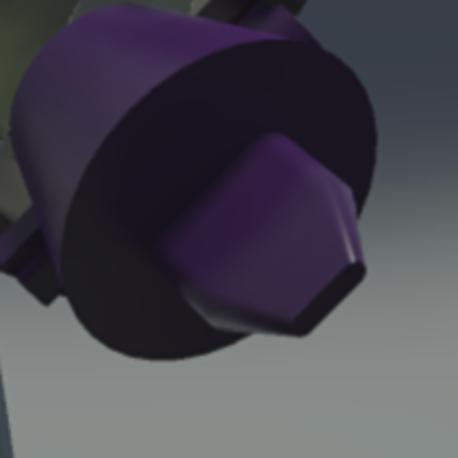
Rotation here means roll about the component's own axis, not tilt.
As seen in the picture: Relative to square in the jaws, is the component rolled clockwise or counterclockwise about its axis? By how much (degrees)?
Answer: clockwise, 18 deg
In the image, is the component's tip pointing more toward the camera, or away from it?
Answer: toward
